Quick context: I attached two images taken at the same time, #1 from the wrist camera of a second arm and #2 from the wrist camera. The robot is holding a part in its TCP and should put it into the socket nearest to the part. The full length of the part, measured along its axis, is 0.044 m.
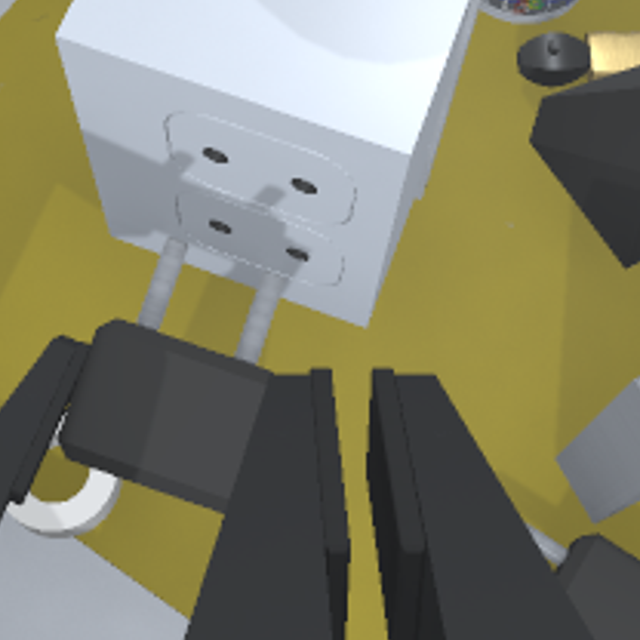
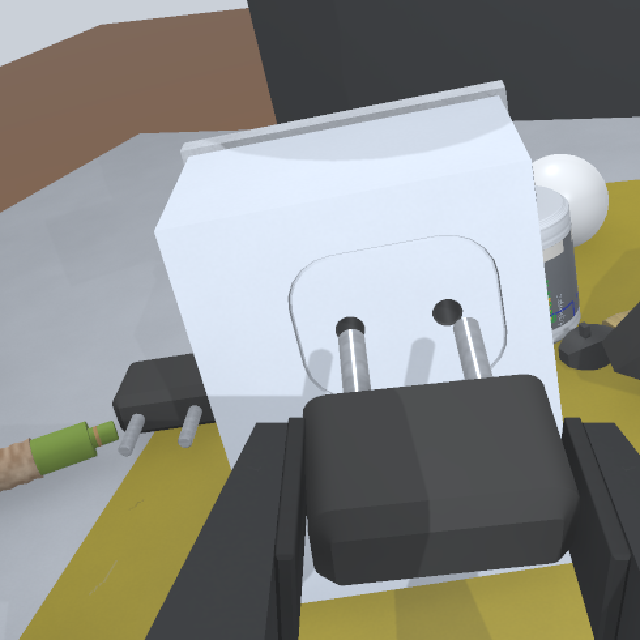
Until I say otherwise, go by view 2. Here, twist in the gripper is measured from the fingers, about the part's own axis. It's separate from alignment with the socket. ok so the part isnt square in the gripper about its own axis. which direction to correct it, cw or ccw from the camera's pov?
cw
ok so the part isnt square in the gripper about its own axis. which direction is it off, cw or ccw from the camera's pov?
ccw
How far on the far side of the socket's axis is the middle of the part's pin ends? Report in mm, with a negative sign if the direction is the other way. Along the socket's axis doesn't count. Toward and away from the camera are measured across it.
-10.8
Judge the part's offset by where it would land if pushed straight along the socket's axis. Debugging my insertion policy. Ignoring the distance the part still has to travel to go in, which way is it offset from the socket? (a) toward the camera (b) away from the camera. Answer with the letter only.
a
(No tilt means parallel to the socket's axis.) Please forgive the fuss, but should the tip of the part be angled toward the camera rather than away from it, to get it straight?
No
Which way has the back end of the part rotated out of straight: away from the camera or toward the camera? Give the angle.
Away from the camera, 12°
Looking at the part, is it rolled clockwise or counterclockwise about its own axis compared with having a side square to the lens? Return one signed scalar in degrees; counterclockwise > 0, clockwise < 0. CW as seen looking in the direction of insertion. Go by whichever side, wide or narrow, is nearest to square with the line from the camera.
-5
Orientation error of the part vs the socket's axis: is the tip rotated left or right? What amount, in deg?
left, 3°
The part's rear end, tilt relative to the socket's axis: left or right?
right
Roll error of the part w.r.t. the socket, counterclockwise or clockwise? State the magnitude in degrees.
clockwise, 7°
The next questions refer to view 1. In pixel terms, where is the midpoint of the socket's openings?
(259, 171)
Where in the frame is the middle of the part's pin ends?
(226, 257)
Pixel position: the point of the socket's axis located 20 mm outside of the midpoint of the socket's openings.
(222, 257)
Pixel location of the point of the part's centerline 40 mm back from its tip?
(154, 464)
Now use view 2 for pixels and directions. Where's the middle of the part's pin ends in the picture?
(408, 331)
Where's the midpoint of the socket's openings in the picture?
(398, 321)
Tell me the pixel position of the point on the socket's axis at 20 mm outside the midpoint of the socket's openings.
(403, 376)
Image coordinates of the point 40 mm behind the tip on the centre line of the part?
(443, 528)
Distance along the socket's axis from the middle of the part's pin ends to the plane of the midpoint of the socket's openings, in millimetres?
23.7 mm
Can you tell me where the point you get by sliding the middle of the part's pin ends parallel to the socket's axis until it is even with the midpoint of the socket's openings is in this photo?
(401, 269)
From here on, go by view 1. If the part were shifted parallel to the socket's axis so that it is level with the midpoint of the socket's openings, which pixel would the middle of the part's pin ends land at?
(271, 150)
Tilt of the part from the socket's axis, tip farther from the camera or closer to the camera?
closer
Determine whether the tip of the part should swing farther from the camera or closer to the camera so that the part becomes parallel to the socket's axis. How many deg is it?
farther, 12°
